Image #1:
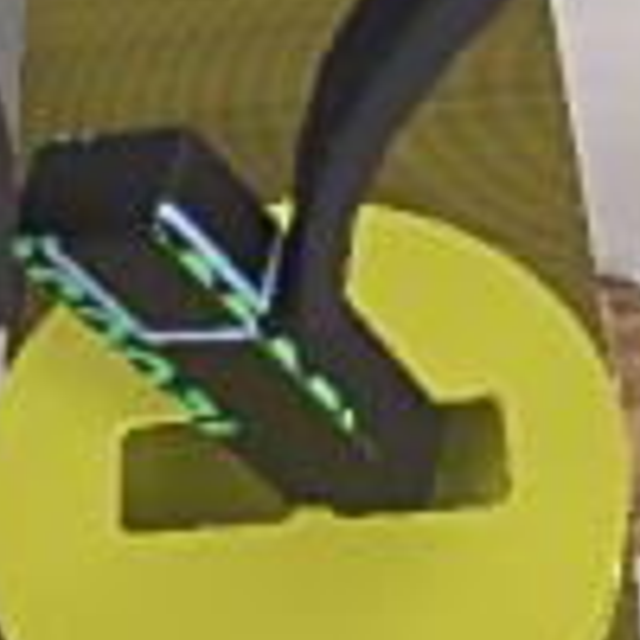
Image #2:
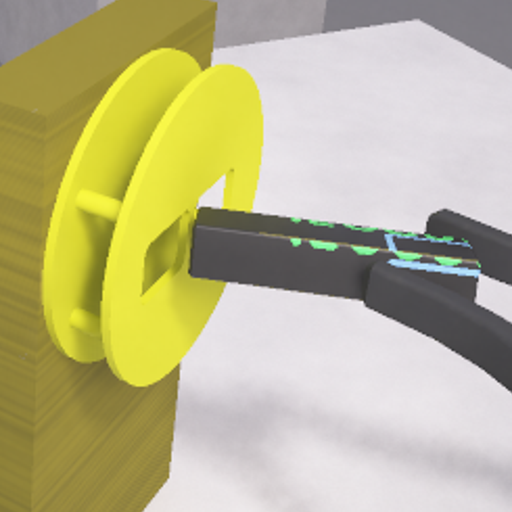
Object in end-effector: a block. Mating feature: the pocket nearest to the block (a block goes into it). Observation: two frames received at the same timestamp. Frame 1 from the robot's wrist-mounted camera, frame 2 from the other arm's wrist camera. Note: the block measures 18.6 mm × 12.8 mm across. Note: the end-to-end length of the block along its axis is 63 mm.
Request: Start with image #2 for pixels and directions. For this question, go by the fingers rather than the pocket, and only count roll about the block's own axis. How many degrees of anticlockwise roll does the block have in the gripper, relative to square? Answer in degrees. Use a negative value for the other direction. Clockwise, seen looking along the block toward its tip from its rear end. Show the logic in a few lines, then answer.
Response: Across its tip, its midline runs from [190, 263] to [195, 217]
Square in the fingers, that would run from [191, 260] to [194, 219]
So it's rolled about 16° clockwise
So: -16
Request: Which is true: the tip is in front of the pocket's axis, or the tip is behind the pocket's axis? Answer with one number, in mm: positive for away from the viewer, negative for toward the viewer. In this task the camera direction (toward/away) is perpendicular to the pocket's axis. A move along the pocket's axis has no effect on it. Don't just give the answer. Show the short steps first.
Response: Image #2: tip at [193, 240], pocket at [165, 257]
Image #1: tip at [371, 463], pocket at [414, 452]
Let g be the gap along the axis, d the offset away from image #2's camera, and s the offset downward in image #2
s ≈ -6.0 mm
In image #2 it looks 4.8 mm out along the axis: 0.94 g + 0.35 d = 4.8
In image #1 it looks -5.2 mm across the axis (right is positive): -0.81 d + 0.58 s = -5.2
Solving: g = 4.3 mm, d = 2.1 mm
So: +2.1
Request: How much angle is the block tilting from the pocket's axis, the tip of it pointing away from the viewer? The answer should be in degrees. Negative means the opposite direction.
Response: -17
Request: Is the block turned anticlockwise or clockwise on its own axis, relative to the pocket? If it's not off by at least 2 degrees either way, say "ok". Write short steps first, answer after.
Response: Across its tip, its midline runs from [190, 263] to [195, 217]
Matched to the pocket, that would run from [191, 260] to [194, 219]
So it's rolled about 16° clockwise
So: Clockwise
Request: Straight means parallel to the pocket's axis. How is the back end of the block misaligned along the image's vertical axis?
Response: Tilted up
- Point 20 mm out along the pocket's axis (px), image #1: [406, 363]
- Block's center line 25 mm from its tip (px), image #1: [276, 367]
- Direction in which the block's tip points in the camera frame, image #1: [0.50, 0.34, 0.79]
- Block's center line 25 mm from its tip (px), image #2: [300, 254]
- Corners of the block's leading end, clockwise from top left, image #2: [198, 208], [193, 253], [188, 273], [192, 226]
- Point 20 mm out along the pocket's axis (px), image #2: [243, 285]
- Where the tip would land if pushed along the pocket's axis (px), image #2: [176, 234]
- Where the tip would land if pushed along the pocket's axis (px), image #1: [374, 481]
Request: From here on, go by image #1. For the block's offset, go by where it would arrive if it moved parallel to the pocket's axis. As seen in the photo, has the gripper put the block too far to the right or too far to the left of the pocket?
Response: It has put it too far to the left.
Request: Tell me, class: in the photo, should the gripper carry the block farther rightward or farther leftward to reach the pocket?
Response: It should carry it farther rightward.
